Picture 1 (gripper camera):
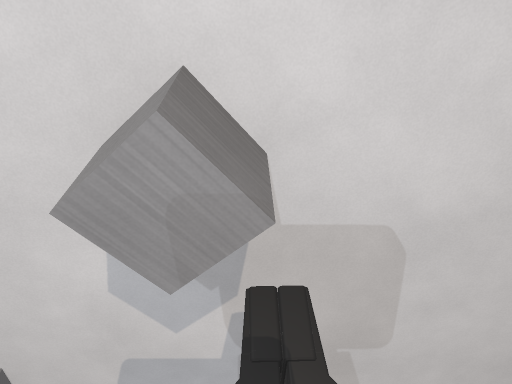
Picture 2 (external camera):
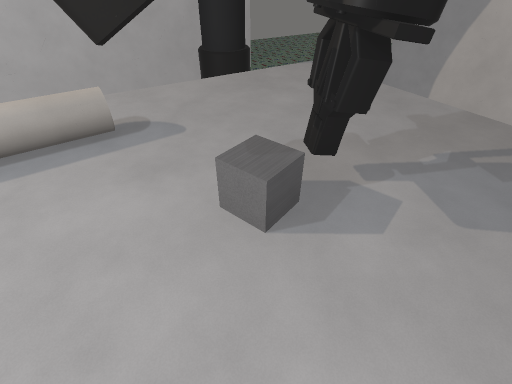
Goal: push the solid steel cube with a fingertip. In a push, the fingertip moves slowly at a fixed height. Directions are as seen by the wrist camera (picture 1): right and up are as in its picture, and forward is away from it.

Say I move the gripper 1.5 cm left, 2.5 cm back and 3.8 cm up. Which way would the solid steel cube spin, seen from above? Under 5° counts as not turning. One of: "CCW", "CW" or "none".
CCW

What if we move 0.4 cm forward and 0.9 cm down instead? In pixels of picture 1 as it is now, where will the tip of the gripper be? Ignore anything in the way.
[275, 321]

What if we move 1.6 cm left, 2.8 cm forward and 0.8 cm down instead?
[236, 299]

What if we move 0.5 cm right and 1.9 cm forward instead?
[285, 286]
